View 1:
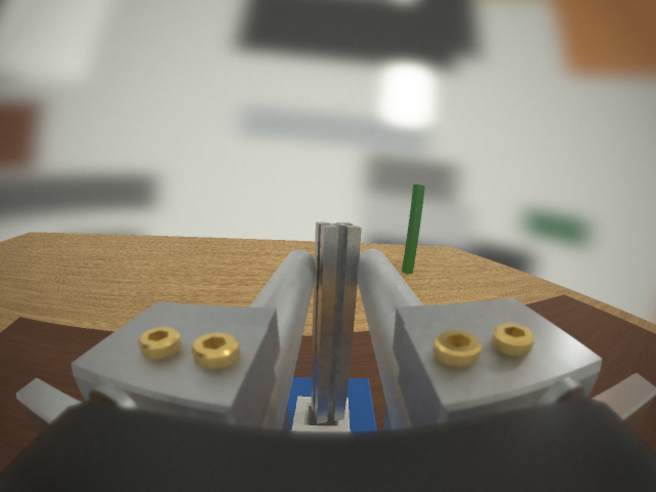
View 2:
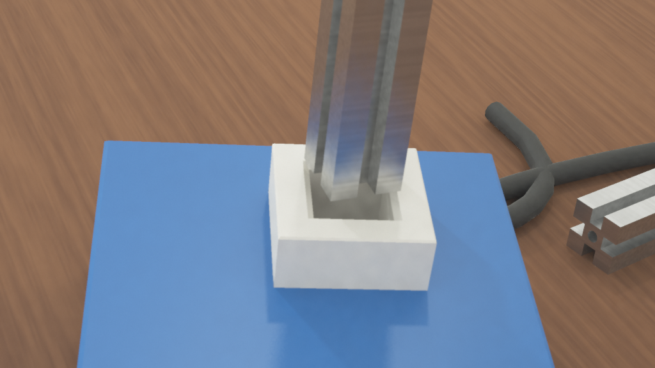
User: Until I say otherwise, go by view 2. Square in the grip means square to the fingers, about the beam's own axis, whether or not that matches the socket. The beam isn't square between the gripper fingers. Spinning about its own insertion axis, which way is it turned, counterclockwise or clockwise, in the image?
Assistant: counterclockwise
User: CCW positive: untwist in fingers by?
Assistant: -16.6°
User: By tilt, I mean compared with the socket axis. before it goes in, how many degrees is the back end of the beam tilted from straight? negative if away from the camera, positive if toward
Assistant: -2.3°
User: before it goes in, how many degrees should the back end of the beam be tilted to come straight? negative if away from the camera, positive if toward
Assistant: +2.3°
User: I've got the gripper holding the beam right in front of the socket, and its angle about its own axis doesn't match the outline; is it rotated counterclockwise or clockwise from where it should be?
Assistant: It's rotated 16.7° counterclockwise from where it should be.
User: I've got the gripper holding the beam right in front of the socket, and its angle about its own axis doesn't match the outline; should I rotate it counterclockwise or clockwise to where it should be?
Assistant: Rotate it 16.7° clockwise.
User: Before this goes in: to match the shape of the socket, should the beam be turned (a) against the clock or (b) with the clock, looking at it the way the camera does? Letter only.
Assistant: b
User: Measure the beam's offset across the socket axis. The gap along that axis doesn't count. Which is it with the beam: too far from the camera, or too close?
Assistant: Too far from the camera, 2.9 mm.
